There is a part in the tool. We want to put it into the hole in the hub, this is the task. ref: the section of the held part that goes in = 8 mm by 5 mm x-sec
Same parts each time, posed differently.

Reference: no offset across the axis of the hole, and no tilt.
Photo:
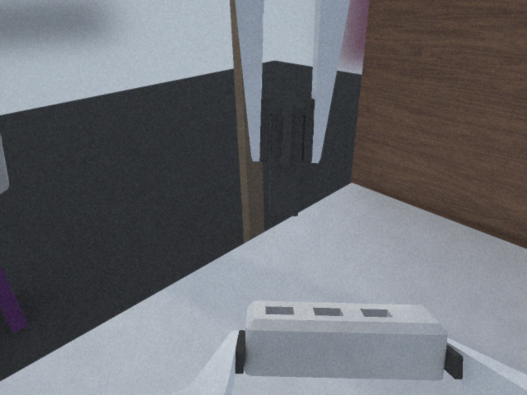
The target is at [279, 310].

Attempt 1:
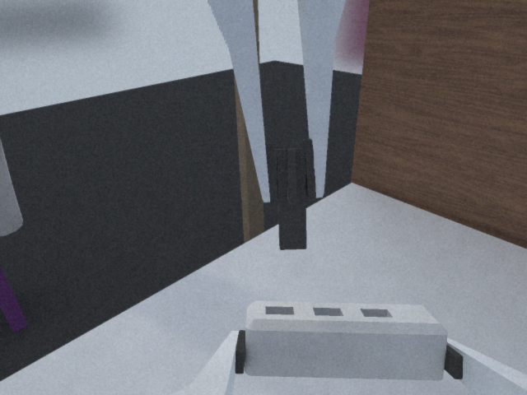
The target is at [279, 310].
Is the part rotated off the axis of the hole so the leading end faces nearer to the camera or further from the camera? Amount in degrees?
Further, 0.3°
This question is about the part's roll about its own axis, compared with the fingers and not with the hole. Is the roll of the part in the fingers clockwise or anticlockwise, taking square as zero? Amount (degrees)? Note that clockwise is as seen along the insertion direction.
0.0°
